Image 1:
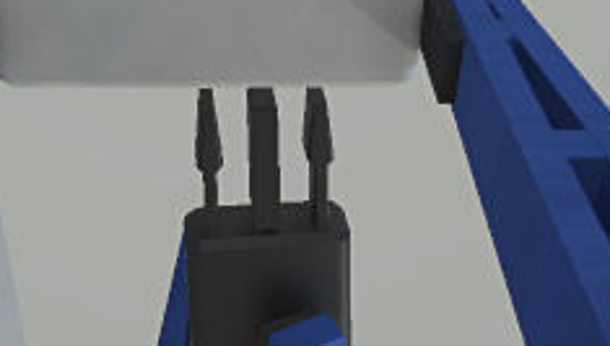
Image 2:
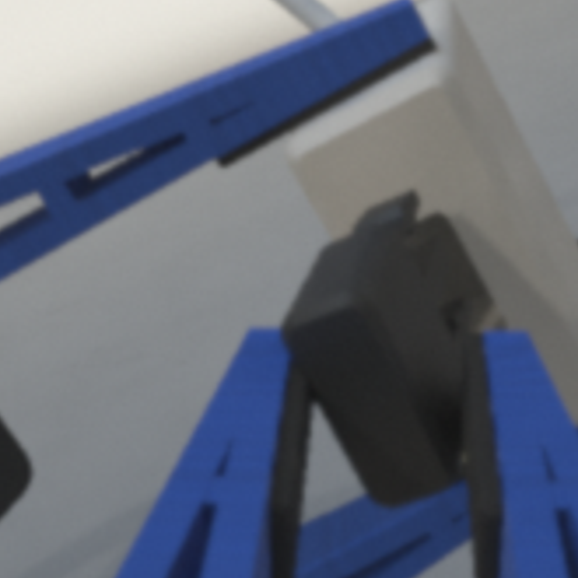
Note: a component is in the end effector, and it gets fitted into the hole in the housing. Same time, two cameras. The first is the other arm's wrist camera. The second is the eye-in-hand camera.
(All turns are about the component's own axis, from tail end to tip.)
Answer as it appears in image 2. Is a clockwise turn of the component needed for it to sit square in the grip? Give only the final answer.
yes

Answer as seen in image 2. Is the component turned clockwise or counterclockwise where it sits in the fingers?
counterclockwise

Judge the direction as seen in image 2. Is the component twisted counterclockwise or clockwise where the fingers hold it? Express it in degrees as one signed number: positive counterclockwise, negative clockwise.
+27.1
